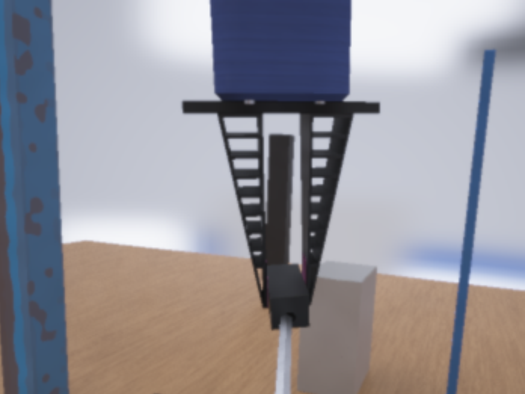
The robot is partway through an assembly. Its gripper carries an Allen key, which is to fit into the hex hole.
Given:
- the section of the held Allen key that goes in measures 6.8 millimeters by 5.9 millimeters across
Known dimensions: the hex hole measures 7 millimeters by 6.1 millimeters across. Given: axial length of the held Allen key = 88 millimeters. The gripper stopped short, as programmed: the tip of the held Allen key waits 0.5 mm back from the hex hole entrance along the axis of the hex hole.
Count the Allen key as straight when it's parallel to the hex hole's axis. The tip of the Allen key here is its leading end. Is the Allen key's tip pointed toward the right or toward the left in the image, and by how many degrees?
Toward the right, 7.6°

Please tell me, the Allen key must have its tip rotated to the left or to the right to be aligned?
To the left.

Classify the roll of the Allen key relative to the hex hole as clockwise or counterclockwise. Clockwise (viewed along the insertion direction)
counterclockwise
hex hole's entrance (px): x=290, y=317
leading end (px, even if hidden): x=286, y=319
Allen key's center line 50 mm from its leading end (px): x=283, y=380
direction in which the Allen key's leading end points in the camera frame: [-0.02, -0.39, 0.92]
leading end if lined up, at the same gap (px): x=290, y=318
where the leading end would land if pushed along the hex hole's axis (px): x=286, y=319
